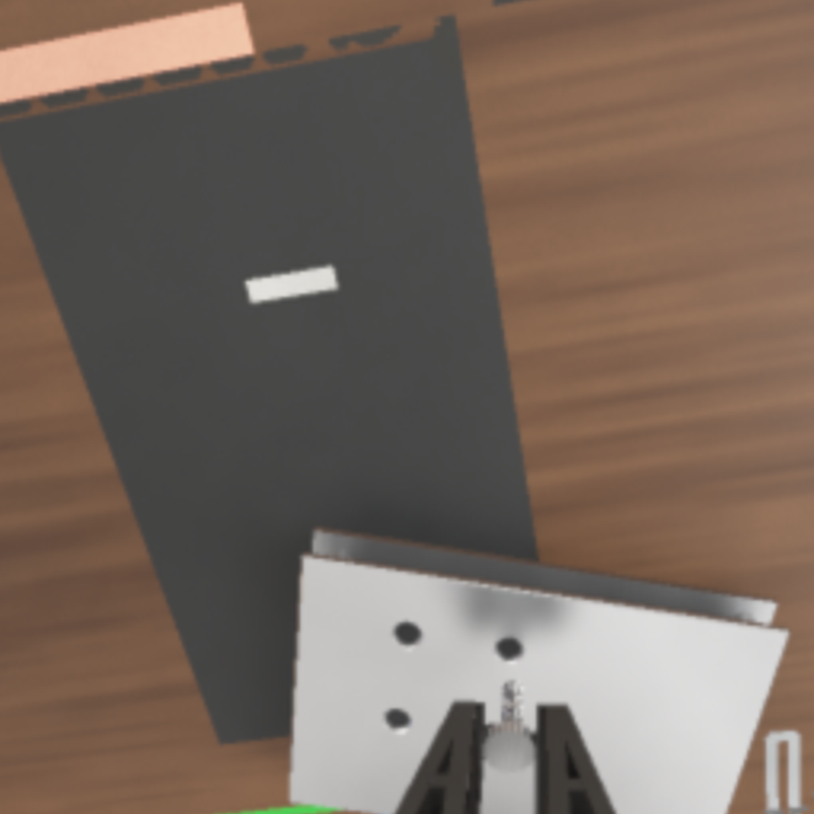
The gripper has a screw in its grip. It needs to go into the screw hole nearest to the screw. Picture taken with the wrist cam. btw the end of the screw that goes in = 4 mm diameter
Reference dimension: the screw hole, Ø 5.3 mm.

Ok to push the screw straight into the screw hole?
Not yet. Move the screw 1 mm to the left and 4 mm nearer to the camera. Then slide it straight in.

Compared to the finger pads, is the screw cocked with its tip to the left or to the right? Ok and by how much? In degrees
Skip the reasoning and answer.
1° right
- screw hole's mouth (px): (509, 650)
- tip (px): (513, 688)
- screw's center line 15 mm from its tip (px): (510, 730)
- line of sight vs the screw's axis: 32°
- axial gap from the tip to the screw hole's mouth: 9 mm
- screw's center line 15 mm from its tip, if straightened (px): (511, 730)
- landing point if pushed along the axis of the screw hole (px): (513, 666)
